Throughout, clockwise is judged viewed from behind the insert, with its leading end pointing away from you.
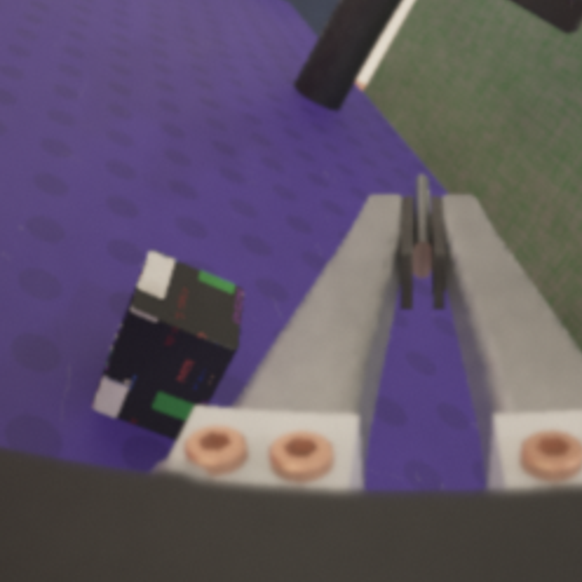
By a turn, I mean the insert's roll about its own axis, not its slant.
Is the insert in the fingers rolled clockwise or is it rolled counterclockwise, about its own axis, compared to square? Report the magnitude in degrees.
2° clockwise
